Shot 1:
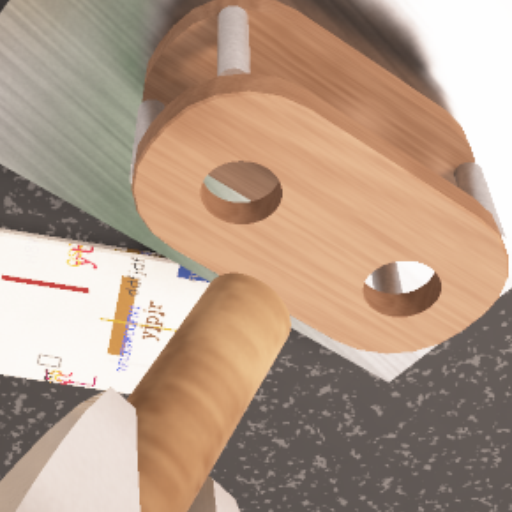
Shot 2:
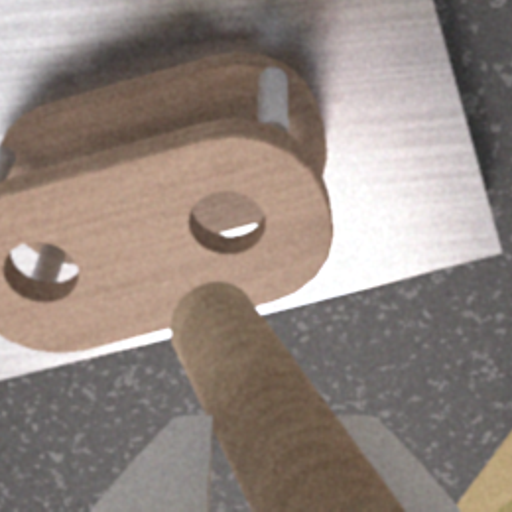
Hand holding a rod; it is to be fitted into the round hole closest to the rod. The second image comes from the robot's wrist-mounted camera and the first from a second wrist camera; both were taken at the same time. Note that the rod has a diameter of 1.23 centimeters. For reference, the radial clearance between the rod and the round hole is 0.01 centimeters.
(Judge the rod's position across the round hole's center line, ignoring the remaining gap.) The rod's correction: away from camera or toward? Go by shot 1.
Toward the camera.

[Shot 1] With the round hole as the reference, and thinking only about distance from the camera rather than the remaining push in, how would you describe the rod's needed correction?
Closer to the camera

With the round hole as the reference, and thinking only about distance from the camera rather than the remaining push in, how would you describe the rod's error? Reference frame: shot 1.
Further from the camera than the target

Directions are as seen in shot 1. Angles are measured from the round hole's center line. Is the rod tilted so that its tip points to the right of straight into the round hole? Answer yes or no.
yes

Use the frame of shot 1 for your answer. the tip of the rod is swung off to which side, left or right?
right

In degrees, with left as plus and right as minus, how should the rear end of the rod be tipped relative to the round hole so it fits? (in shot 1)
-24°

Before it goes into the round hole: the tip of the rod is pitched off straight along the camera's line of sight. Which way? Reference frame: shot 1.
Away from the lens

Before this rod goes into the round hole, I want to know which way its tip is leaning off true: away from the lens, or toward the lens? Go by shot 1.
Away from the lens
